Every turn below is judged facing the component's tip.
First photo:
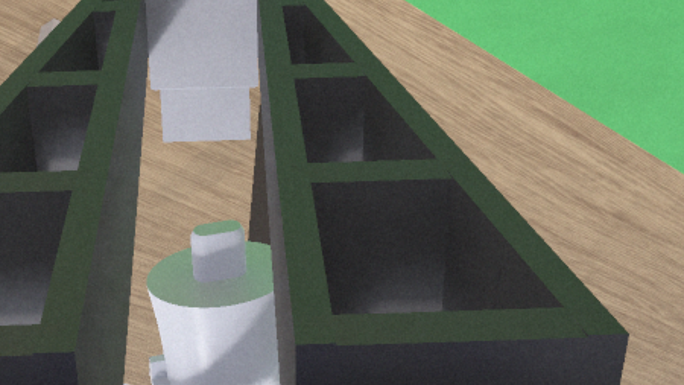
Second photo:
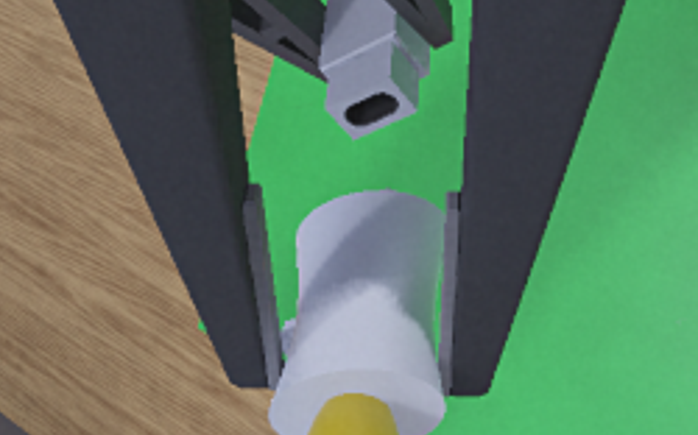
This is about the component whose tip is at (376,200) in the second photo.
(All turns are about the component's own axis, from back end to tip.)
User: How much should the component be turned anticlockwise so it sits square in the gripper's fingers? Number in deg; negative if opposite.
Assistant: +22
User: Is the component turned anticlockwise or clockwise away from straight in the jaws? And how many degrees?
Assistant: 22 degrees clockwise
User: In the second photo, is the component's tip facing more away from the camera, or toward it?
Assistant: away
